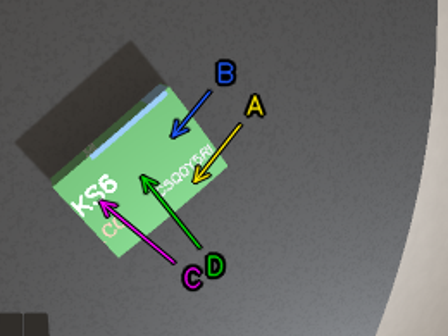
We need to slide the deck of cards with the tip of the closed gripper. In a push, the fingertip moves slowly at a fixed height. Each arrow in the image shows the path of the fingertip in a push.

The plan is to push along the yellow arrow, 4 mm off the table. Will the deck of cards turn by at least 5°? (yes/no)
yes
